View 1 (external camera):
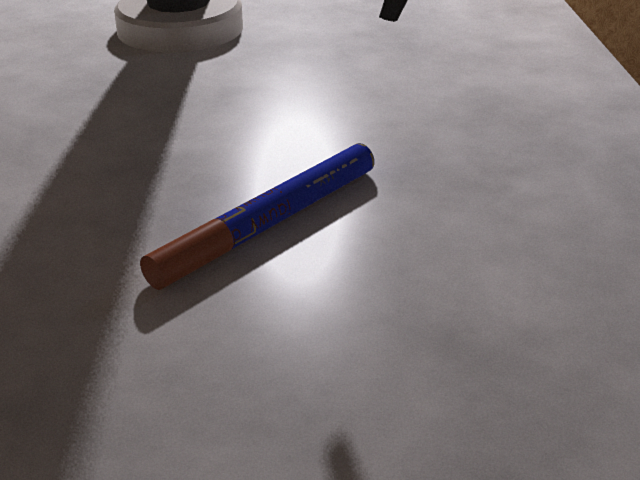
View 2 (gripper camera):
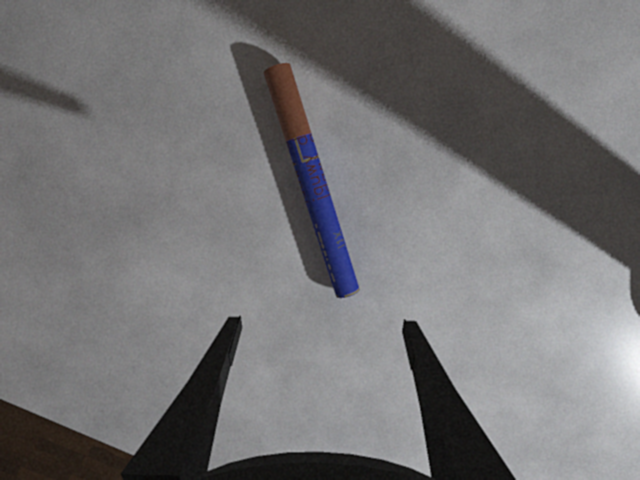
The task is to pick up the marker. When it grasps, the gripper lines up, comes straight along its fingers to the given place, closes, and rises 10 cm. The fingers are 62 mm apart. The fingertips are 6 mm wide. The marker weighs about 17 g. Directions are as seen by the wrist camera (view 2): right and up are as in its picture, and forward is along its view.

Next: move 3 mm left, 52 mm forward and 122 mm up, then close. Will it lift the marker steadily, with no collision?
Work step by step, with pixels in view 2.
Open fingertips: (257, 66) and (375, 68)
Their height above the table: 26 mm
Way in: clear.
Between the pads: nothing. They close 9 mm short of it.
Answer: No.
